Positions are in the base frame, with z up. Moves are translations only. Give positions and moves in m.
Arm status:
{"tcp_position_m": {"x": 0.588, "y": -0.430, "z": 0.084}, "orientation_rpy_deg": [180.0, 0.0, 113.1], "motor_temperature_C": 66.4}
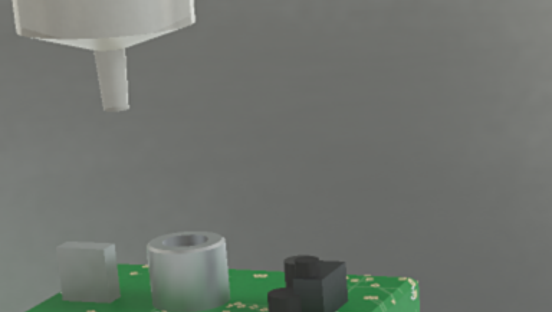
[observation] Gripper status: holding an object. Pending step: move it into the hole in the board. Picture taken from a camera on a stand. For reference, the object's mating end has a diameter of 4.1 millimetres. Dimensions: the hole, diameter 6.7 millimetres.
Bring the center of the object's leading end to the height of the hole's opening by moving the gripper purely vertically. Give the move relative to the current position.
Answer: {"x": 0.000, "y": 0.000, "z": -0.022}
